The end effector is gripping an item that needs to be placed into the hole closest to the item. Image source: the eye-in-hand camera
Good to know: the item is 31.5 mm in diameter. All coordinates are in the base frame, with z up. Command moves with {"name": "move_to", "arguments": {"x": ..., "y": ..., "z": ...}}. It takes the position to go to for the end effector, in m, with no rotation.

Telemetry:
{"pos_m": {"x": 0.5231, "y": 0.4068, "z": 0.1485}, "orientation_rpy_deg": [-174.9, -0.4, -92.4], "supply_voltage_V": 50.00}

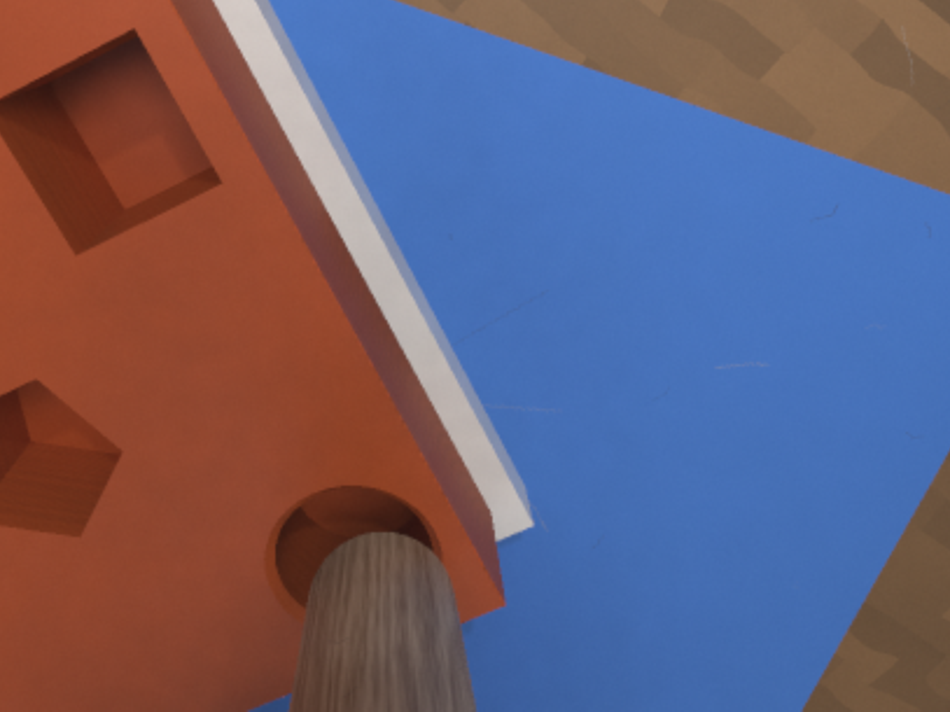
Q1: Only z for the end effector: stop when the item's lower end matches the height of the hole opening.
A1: {"name": "move_to", "arguments": {"x": 0.5231, "y": 0.4068, "z": 0.1445}}
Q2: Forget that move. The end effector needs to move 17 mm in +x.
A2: {"name": "move_to", "arguments": {"x": 0.5401, "y": 0.4068, "z": 0.1485}}
